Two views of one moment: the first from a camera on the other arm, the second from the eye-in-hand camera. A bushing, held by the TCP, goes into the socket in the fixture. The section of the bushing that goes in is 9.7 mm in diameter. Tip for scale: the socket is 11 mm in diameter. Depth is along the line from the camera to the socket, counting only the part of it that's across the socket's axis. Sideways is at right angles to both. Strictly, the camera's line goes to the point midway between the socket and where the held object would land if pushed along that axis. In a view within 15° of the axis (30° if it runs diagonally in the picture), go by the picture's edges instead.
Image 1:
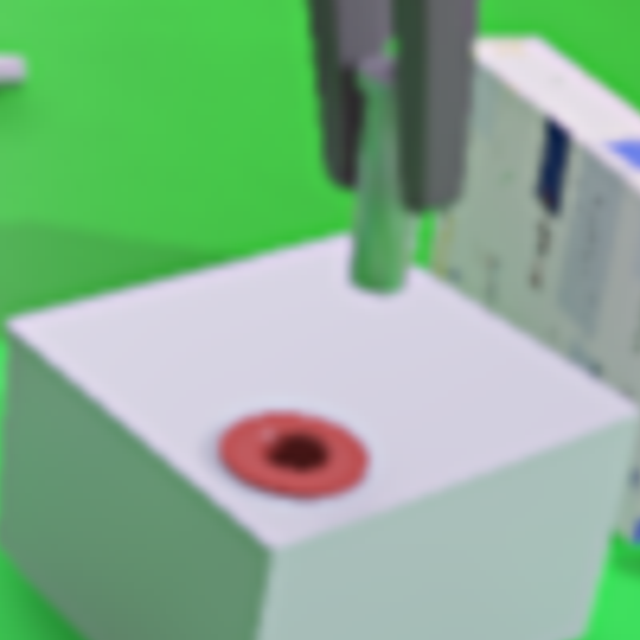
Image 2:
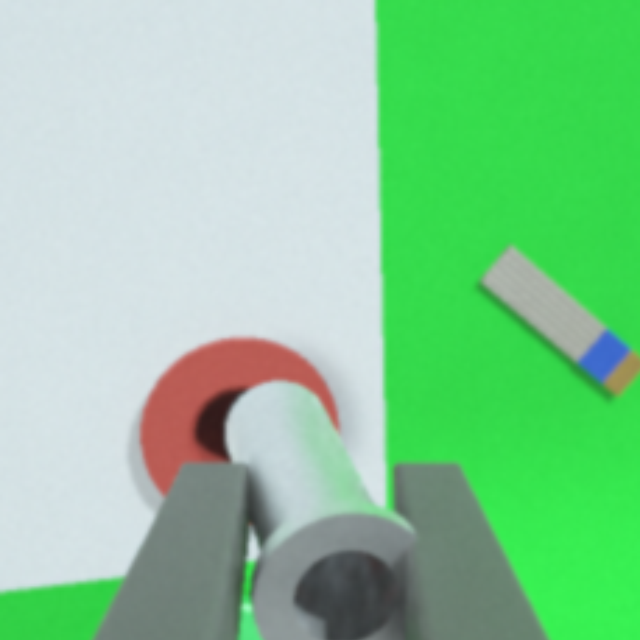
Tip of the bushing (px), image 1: (376, 281)
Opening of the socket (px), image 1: (294, 449)
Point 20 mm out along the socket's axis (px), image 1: (311, 332)
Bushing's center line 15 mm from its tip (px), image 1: (389, 187)
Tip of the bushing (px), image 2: (277, 430)
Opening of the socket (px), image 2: (241, 436)
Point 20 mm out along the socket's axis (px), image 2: (265, 507)
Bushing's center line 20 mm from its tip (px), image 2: (314, 520)
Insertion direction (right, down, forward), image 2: [-0.18, -0.36, 0.91]
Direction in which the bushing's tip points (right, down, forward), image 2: [-0.18, -0.36, 0.91]
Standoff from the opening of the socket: 26 mm
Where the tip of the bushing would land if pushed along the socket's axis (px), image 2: (243, 347)
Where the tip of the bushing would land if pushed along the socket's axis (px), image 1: (352, 434)

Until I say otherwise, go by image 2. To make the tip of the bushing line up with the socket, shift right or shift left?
Left

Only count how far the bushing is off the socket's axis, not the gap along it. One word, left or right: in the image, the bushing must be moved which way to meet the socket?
left

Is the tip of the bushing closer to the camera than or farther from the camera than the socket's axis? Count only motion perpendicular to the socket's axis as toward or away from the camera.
Closer
